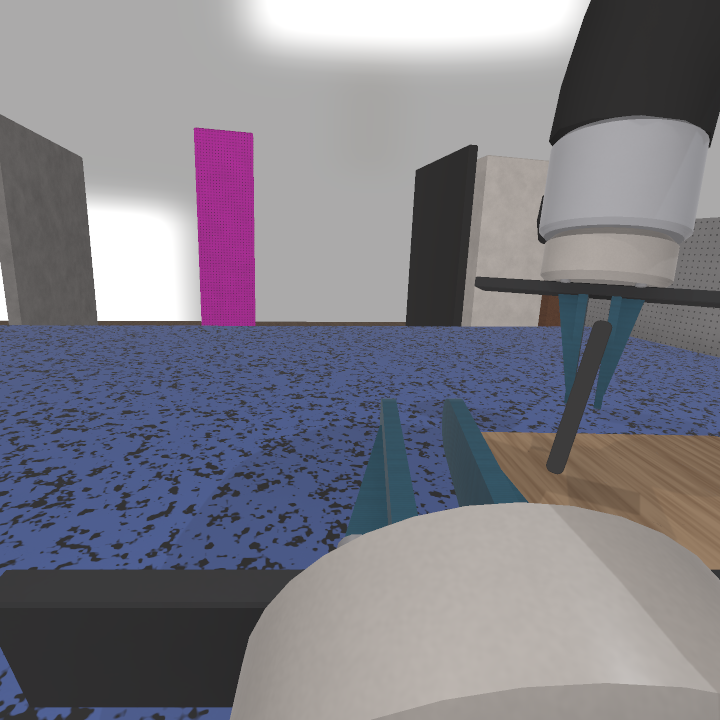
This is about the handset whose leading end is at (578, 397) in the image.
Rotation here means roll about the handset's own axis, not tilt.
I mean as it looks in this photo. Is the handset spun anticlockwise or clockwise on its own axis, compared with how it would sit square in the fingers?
clockwise
